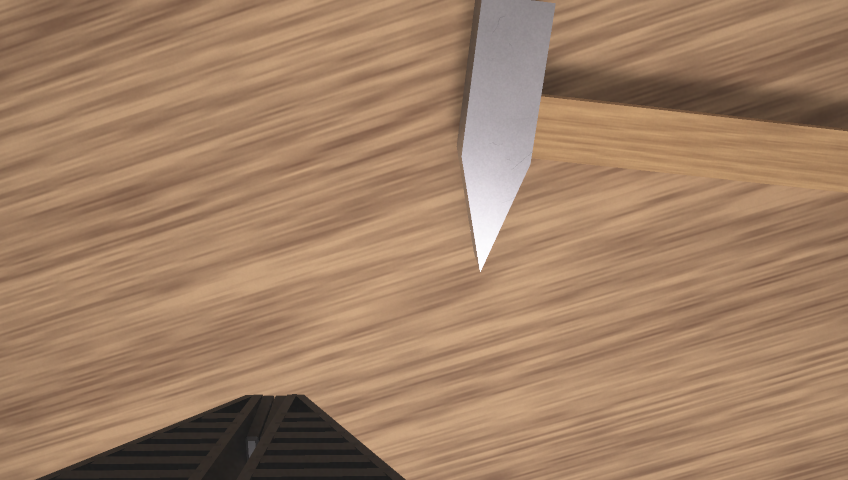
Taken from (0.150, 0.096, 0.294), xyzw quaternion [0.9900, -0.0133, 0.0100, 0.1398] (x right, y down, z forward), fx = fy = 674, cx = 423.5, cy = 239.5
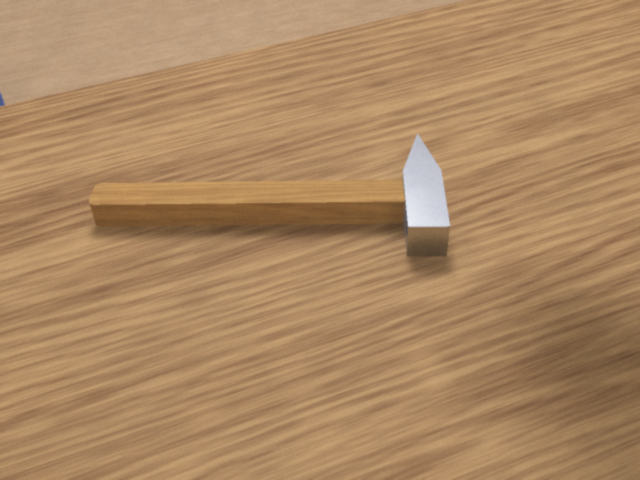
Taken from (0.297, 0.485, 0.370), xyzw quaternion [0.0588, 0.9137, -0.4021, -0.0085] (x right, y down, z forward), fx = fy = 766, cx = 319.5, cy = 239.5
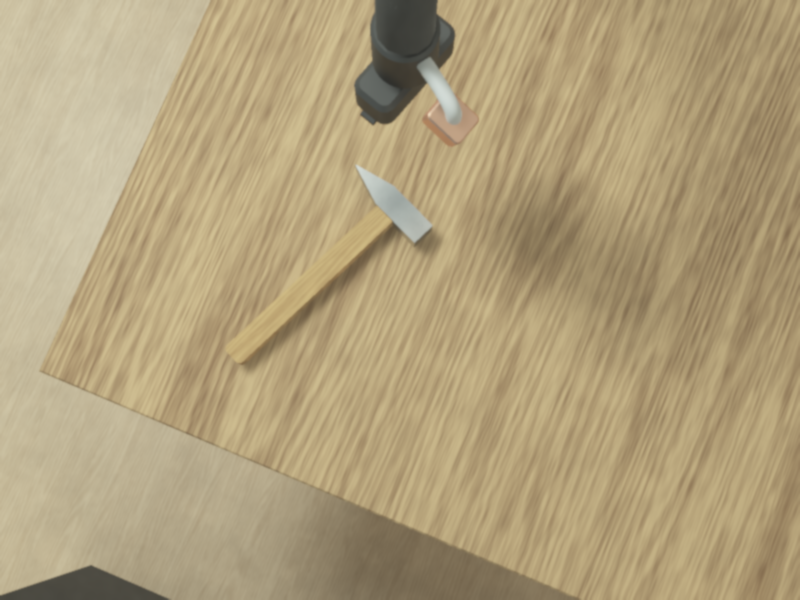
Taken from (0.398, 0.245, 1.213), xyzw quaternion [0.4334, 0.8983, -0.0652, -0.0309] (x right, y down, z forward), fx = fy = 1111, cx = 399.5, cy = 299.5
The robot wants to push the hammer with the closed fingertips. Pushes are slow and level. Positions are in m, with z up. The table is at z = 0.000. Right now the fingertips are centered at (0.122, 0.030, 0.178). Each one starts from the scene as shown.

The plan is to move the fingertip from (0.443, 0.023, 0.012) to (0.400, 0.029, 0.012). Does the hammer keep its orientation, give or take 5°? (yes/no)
yes

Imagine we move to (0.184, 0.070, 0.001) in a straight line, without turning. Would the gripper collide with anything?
Yes.
